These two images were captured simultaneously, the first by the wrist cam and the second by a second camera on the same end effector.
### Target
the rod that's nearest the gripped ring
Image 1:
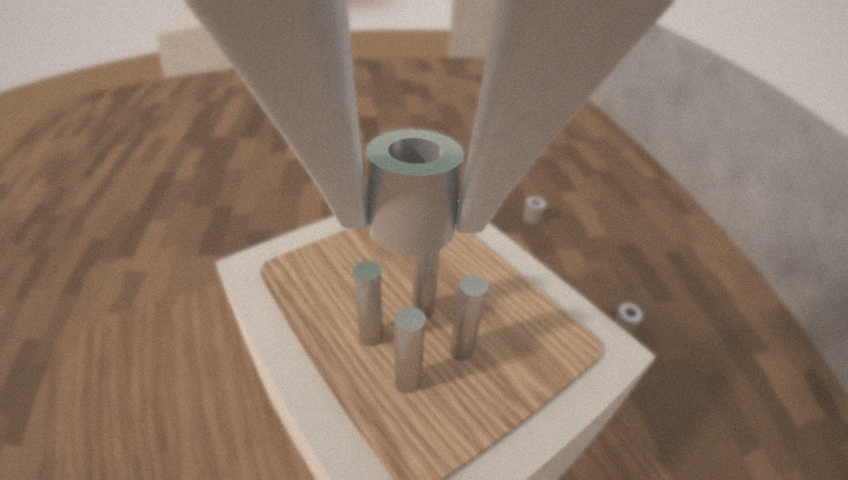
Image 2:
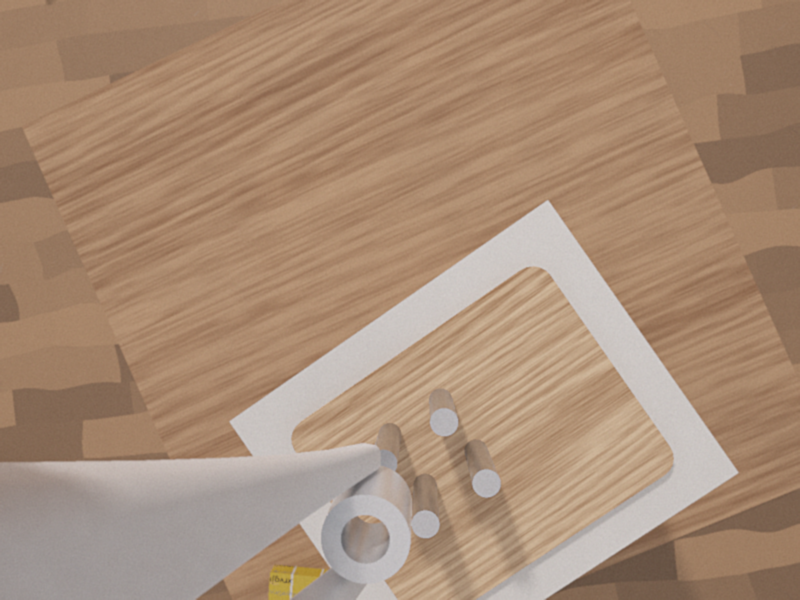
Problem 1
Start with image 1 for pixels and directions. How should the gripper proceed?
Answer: It's lined up and straight, so slide it straight on.
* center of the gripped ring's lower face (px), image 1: x=411, y=227
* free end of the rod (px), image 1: x=410, y=318
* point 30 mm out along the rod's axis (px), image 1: x=413, y=231
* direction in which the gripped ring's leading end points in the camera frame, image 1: [-0.05, 0.77, 0.64]
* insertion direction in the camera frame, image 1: [-0.05, 0.77, 0.64]
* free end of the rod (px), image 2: x=383, y=463
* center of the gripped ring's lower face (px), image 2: x=373, y=502
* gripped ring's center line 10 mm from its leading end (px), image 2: x=369, y=520
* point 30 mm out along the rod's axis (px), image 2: x=374, y=502
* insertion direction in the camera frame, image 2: [0.04, -0.02, 1.00]
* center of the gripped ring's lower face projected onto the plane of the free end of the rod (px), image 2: x=383, y=461
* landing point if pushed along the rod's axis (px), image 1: x=408, y=318

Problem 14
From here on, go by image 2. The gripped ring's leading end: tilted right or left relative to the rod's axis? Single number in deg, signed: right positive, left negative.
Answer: 0
